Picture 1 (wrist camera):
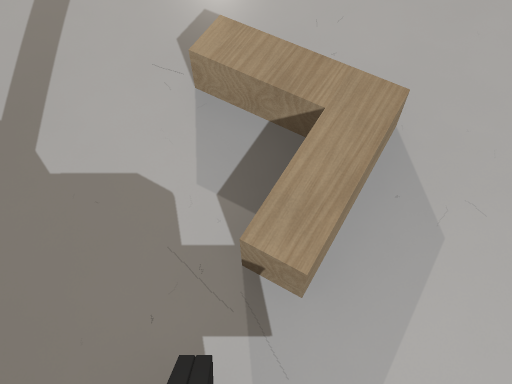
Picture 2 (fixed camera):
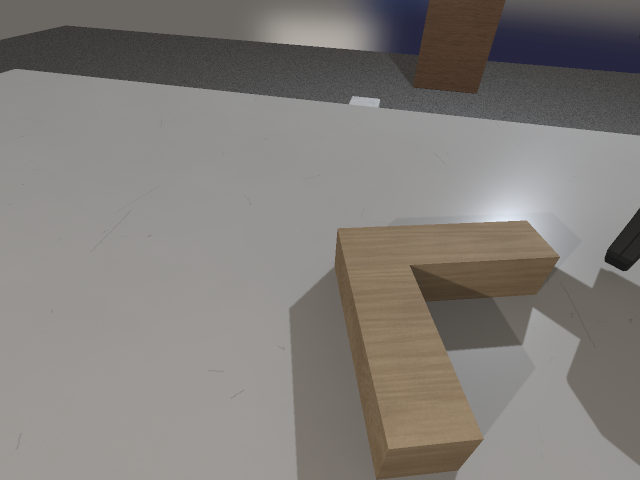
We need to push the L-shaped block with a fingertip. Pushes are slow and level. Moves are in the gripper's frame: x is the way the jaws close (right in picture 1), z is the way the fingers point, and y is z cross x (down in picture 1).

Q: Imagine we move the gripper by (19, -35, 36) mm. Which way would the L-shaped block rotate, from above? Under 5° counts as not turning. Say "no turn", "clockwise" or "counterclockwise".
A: no turn

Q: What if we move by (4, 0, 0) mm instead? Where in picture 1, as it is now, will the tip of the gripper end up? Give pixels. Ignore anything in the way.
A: (211, 376)
